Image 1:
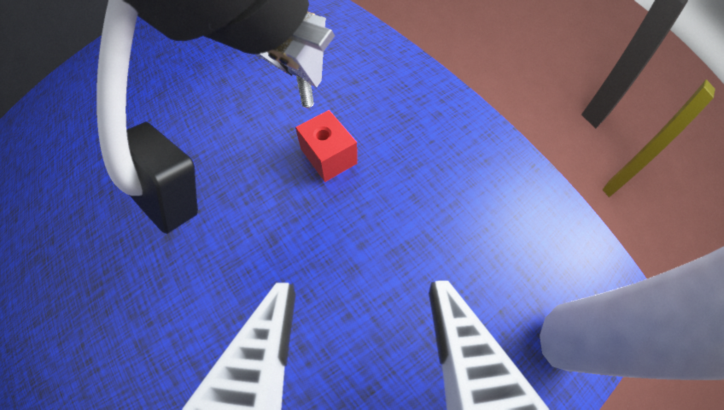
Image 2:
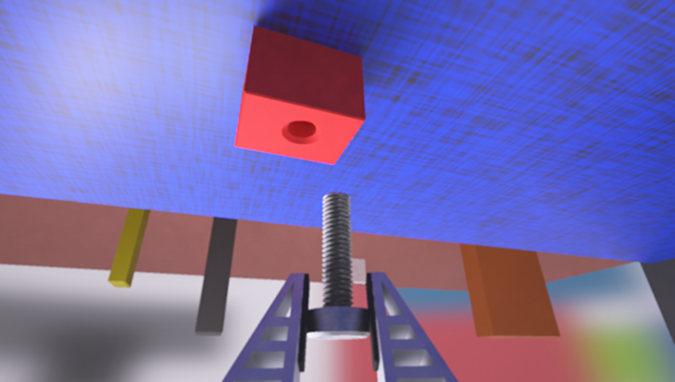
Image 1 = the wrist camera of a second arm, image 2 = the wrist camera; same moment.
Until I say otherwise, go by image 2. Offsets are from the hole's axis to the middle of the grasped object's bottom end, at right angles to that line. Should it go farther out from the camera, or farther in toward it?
Farther in toward the camera, 1 mm.

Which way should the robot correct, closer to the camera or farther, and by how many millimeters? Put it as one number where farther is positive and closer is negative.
-1 mm

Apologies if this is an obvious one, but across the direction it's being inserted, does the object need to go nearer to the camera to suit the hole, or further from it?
nearer

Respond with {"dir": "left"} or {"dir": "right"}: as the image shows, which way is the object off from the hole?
{"dir": "right"}

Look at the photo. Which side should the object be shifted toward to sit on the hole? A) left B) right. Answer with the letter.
A
